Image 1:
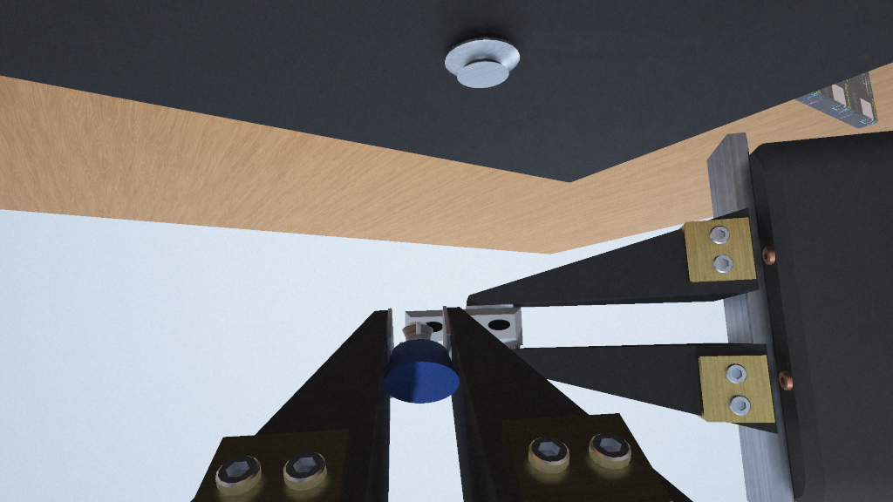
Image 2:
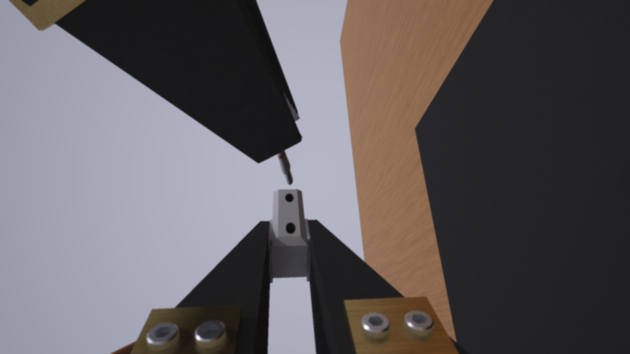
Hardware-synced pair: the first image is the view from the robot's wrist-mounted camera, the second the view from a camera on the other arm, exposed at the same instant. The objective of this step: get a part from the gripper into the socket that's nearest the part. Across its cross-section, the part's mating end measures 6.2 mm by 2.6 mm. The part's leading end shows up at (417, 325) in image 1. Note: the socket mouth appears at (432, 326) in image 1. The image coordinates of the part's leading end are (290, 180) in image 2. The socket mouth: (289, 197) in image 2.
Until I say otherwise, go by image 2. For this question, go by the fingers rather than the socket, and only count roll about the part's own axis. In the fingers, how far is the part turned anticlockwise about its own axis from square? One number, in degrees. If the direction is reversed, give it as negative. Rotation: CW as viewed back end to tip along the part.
-2
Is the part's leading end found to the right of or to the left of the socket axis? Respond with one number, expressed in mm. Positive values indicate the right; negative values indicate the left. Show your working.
Tip at (290, 180), socket at (289, 197)
Gap along the axis ≈ 5.7 mm
Pushed straight in, it lands at (290, 192)
Its miss has a component of 0.8 px to the right
Scale that way ≈ 2.46 px/mm
Offset = 0.8 / 2.46 = 0.3 mm
Final answer: 0.3
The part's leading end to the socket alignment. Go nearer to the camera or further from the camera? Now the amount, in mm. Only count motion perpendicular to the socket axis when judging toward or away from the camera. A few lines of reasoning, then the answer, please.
Tip at (290, 180), socket at (289, 197)
Gap along the axis ≈ 5.7 mm
Pushed straight in, it lands at (290, 192)
Its miss has a component of 4.8 px further from the camera
Scale that way ≈ 1.2 px/mm
Offset = 4.8 / 1.2 = 4.0 mm
Final answer: Nearer, 4.0 mm
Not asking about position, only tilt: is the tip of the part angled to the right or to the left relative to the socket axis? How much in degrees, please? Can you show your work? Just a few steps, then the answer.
Tip at (290, 180)
10 mm back along its center line: (283, 160)
If it were straight, that would be at (289, 158)
The difference has a component of 6.2 px to the left
At about 2.56 px/mm, that's 6.2 / 2.56 = 2.4 mm
Its back end leans asin(2.4 / 10) = 14° that way, so its tip points to the right
Final answer: Right, 14 degrees
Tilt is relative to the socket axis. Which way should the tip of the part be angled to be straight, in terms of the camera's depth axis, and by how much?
Toward the camera, 11°
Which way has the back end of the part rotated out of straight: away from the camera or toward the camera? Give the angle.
Toward the camera, 11°
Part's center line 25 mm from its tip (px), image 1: (418, 345)
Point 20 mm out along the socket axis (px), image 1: (422, 325)
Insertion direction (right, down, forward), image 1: [0.11, 0.17, 0.98]
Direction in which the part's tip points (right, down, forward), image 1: [-0.07, -0.07, 0.99]
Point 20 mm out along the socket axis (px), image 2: (288, 151)
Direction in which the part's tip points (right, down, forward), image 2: [0.21, 0.77, 0.60]
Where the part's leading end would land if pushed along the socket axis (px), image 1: (420, 326)
